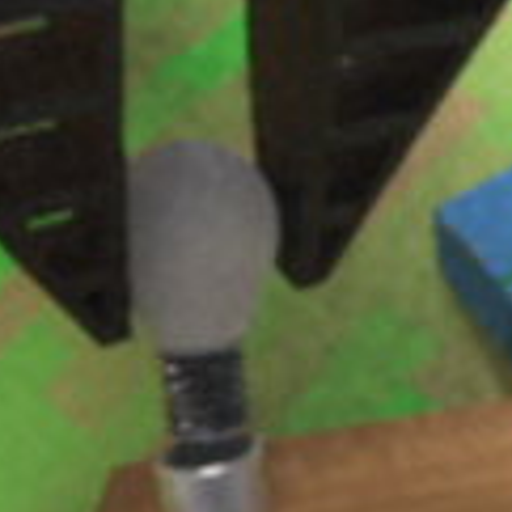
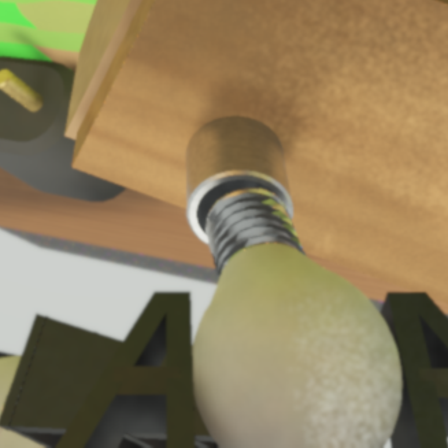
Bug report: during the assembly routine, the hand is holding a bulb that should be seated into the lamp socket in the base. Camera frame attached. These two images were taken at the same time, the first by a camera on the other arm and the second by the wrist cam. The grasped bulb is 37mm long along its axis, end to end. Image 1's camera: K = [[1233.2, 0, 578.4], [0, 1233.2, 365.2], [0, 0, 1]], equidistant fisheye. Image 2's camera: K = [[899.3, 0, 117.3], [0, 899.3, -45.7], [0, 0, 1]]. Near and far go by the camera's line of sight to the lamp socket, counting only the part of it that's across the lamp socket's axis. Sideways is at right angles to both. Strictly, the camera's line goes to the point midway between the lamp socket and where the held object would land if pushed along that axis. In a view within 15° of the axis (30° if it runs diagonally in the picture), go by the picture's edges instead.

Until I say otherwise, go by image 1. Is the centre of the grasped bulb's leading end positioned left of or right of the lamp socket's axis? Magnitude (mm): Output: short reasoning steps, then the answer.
Leading end at [208, 431], lamp socket at [207, 449]
Gap along the axis ≈ 2.1 mm
Pushed straight in, it lands at [211, 446]
Its miss has a component of 4.2 px right
Scale that way ≈ 7.6 px/mm
Offset = 4.2 / 7.6 = 0.6 mm
Final answer: 0.6 mm right
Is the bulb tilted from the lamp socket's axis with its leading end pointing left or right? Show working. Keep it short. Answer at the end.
Leading end at [208, 431]
30 mm back along its center line: [186, 199]
If it were straight, that would be at [162, 205]
The difference has a component of 25.0 px right
At about 7.93 px/mm, that's 25.0 / 7.93 = 3.2 mm
Its tail end leans asin(3.2 / 30) = 6° that way, so its leading end points left
Final answer: left
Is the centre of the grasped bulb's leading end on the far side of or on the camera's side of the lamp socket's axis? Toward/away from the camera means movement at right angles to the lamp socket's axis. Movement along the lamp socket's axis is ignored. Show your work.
Image 1: leading end at [208, 431], lamp socket at [207, 449]
Image 2: leading end at [246, 220], lamp socket at [239, 214]
Let g be the gap along the axis, d the offset away from image 1's camera, and s the offset to the right in image 1
s ≈ 0.5 mm
In image 1 it looks 2.3 mm out along the axis: 0.94 g + 0.34 d = 2.3
In image 2 it looks 0.9 mm out along the axis: 0.67 g - 0.69 d + 0.27 s = 0.9
Solving: g = 2.1 mm, d = 0.9 mm
Final answer: far side
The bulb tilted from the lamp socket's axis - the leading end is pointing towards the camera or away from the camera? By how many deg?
6° towards
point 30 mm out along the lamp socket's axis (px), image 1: [161, 224]
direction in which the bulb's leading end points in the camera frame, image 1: [0.04, 0.98, 0.20]
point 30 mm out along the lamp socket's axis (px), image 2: [258, 401]
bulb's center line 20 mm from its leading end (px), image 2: [281, 329]
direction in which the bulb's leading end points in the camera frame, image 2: [-0.07, -0.37, 0.93]
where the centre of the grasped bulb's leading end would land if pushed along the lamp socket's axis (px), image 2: [245, 210]
